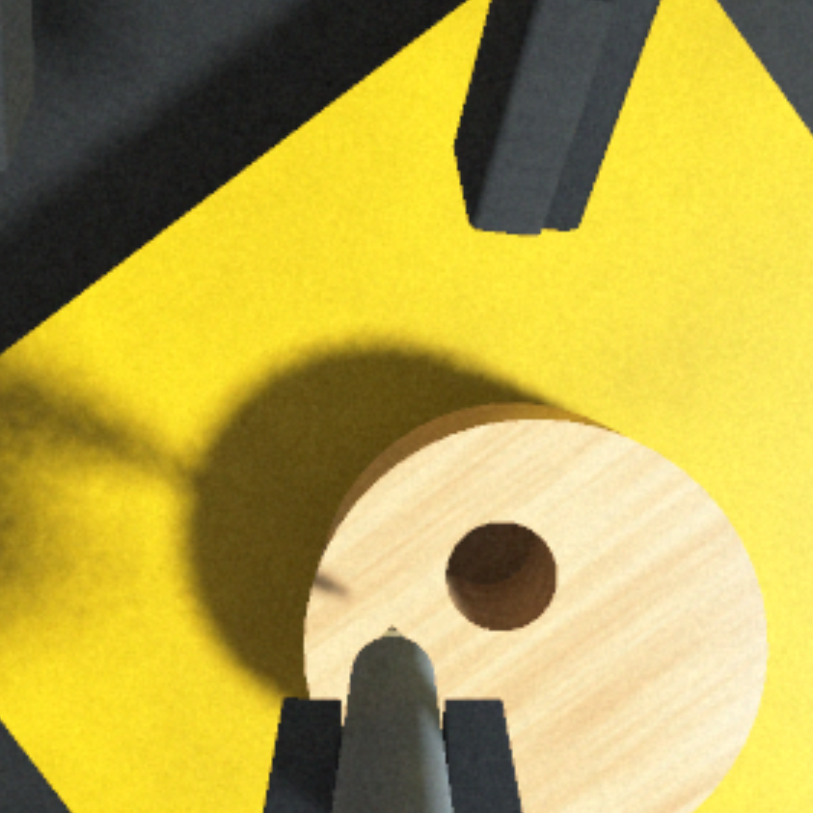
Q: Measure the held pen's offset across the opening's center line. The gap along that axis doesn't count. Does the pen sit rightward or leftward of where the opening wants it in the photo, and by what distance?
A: Leftward, 16.1 mm
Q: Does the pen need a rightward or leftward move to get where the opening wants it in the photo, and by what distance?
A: Rightward, 16.1 mm
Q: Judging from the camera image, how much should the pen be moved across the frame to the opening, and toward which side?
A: 16.1 mm toward the right
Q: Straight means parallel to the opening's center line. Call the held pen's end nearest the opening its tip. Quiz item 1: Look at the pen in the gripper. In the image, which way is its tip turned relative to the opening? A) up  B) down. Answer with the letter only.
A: B
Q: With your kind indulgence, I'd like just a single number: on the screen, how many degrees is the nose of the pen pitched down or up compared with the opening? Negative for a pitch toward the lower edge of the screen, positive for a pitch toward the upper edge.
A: -1.9°
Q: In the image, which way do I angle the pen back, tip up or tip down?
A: Tip up
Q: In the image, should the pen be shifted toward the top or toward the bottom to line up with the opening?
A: Toward the top
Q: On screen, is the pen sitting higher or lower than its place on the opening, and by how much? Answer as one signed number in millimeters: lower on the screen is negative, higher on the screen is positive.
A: -5.8 mm
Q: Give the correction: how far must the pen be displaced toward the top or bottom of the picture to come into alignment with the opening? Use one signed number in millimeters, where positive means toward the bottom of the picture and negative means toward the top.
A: -5.8 mm
